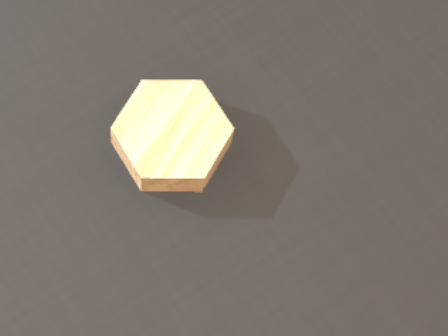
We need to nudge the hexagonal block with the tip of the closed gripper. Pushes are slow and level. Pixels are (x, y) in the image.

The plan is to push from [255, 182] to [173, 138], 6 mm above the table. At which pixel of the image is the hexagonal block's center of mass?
[171, 135]

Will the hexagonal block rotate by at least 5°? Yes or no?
No
